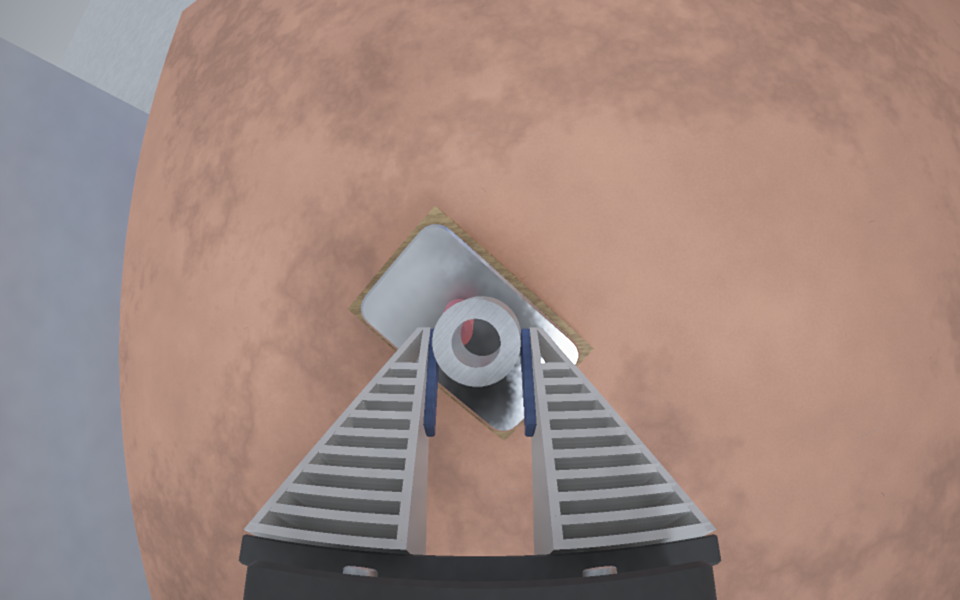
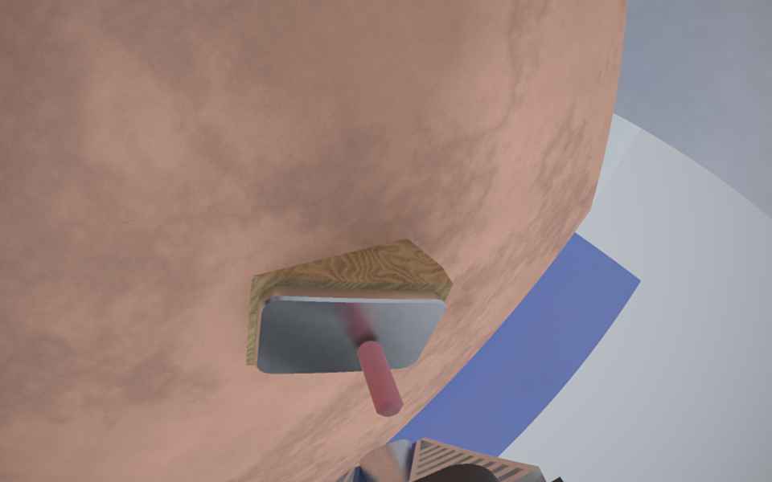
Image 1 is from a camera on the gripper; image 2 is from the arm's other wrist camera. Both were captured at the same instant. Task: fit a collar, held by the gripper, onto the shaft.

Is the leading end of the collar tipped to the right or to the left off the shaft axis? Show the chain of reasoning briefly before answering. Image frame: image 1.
Leading end at [482, 334]
10 mm back along its center line: [478, 340]
If it were straight, that would be at [482, 344]
The difference has a component of 4.1 px to the left
At about 4.39 px/mm, that's 4.1 / 4.39 = 0.9 mm
Its back end leans asin(0.9 / 10) = 5° that way, so its leading end points to the right
Answer: right
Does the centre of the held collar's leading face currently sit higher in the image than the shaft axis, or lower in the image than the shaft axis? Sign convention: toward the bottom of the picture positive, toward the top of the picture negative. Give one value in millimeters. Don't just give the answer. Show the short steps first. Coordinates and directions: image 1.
Leading end at [482, 334], shaft at [454, 331]
Gap along the axis ≈ 12.3 mm
Pushed straight on, it lands at [481, 325]
Its miss has a component of 6.7 px toward the top of the picture
Scale that way ≈ 3.53 px/mm
Offset = 6.7 / 3.53 = 1.9 mm
Answer: -1.9
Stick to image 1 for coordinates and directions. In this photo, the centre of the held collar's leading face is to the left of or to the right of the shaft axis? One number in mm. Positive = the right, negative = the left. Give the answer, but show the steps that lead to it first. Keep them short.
Leading end at [482, 334], shaft at [454, 331]
Gap along the axis ≈ 12.3 mm
Pushed straight on, it lands at [481, 325]
Its miss has a component of 27.6 px to the right
Scale that way ≈ 3.61 px/mm
Offset = 27.6 / 3.61 = 7.6 mm
Answer: 7.6
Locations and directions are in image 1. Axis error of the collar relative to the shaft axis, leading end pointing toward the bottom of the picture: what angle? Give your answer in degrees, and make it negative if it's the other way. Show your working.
Leading end at [482, 334]
10 mm back along its center line: [478, 340]
If it were straight, that would be at [482, 344]
The difference has a component of 3.8 px toward the top of the picture
At about 4.26 px/mm, that's 3.8 / 4.26 = 0.9 mm
Its back end leans asin(0.9 / 10) = 5° that way, so its leading end points toward the bottom of the picture
Answer: 5
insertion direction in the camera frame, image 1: [0.00, -0.14, 0.99]
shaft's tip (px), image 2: [391, 412]
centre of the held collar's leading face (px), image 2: [384, 452]
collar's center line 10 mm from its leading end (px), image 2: [397, 476]
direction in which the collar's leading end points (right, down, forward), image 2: [-0.41, -0.58, 0.70]
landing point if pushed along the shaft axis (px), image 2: [374, 422]
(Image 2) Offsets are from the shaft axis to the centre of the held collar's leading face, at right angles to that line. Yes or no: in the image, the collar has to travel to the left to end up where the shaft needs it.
No
